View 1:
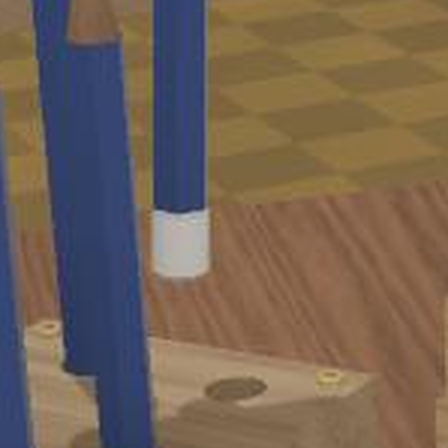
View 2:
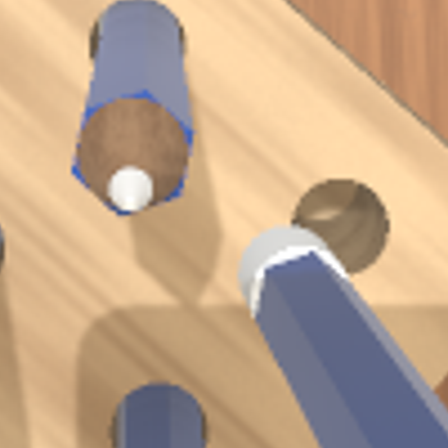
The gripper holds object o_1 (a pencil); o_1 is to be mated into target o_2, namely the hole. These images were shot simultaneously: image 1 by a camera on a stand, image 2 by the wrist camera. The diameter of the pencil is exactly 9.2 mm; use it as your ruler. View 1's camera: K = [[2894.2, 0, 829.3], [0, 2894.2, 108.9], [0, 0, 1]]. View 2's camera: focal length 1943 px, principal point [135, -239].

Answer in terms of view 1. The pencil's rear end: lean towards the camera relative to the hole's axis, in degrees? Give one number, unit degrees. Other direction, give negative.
0

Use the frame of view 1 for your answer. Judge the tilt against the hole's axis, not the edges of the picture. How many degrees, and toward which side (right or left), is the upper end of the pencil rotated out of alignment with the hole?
4° to the right

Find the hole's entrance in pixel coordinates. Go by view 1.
[235, 389]

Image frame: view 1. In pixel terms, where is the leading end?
[180, 273]

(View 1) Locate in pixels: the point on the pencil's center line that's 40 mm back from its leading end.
[180, 34]

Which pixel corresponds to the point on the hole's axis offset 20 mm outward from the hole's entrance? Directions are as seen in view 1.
[226, 275]

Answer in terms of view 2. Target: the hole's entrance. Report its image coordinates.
[340, 227]

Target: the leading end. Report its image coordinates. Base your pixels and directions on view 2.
[285, 272]

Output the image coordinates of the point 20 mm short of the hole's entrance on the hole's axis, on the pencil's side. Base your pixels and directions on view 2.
[361, 270]

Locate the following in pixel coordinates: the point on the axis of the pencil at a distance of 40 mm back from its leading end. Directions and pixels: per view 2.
[362, 395]

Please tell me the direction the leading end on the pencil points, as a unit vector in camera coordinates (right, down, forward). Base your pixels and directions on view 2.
[-0.07, 0.03, 1.00]

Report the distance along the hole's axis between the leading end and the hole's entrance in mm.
21.2 mm

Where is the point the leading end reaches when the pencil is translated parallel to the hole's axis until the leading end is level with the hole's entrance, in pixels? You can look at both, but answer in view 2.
[270, 225]

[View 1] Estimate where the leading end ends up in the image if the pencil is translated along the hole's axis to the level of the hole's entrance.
[190, 394]
